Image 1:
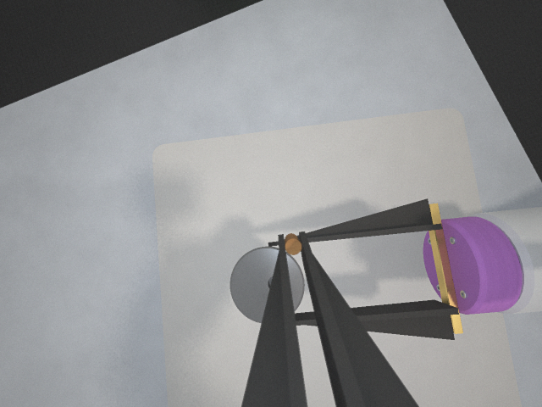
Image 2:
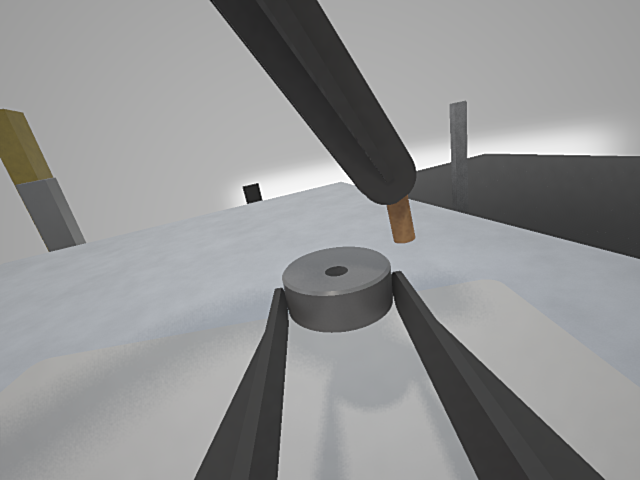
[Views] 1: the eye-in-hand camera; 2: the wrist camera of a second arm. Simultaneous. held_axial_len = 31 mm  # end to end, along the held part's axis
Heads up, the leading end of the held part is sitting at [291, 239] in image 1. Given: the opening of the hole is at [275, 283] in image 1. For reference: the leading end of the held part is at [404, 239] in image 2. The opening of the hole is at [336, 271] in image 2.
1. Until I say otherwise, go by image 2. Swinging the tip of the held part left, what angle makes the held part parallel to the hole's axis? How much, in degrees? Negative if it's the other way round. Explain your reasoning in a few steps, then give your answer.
Tip at [404, 239]
10 mm back along its center line: [399, 215]
If it were straight, that would be at [403, 214]
The difference has a component of 3.5 px left
At about 2.74 px/mm, that's 3.5 / 2.74 = 1.3 mm
Its rear end leans asin(1.3 / 10) = 7° that way, so its tip points right
=> 7
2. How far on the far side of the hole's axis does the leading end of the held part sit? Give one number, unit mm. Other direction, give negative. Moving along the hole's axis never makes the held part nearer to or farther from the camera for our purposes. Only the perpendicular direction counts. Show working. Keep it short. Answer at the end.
Tip at [404, 239], hole at [336, 271]
Gap along the axis ≈ 15.4 mm
Pushed straight in, it lands at [406, 274]
Its miss has a component of 9.3 px closer to the camera
Scale that way ≈ 1.04 px/mm
Offset = 9.3 / 1.04 = 8.9 mm
=> -8.9
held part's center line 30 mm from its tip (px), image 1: [293, 246]
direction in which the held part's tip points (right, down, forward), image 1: [0.06, 0.02, 1.00]
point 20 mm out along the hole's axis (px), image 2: [330, 228]
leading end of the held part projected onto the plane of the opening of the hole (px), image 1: [290, 240]
